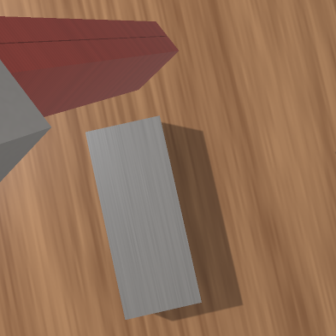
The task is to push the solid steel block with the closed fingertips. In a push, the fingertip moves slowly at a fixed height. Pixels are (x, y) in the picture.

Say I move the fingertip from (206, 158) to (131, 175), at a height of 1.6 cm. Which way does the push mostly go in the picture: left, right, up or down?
left

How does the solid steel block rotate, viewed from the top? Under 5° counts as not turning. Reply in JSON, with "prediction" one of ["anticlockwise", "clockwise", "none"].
{"prediction": "anticlockwise"}
